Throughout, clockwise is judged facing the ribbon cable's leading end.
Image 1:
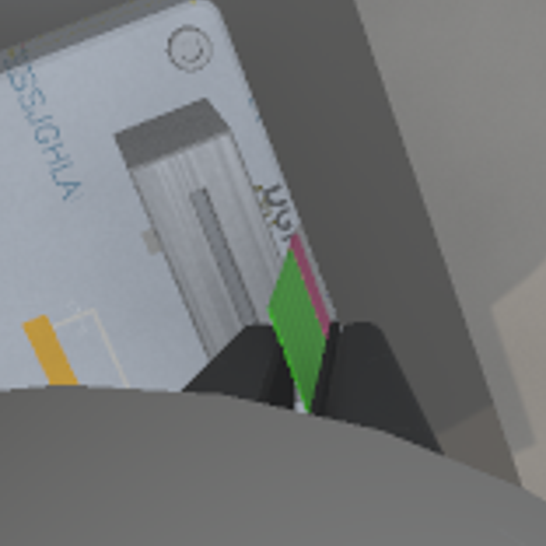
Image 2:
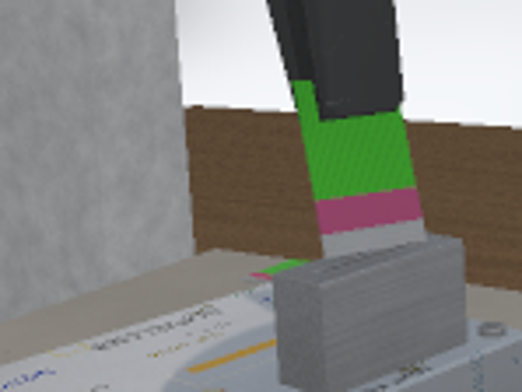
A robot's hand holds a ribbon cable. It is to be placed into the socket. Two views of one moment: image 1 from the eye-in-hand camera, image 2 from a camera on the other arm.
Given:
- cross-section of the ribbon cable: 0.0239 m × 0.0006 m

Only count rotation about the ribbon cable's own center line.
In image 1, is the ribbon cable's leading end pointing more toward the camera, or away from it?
away
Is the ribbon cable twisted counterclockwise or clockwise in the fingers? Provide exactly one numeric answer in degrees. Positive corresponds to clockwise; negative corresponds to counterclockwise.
17
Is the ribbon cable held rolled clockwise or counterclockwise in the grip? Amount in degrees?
clockwise, 17°
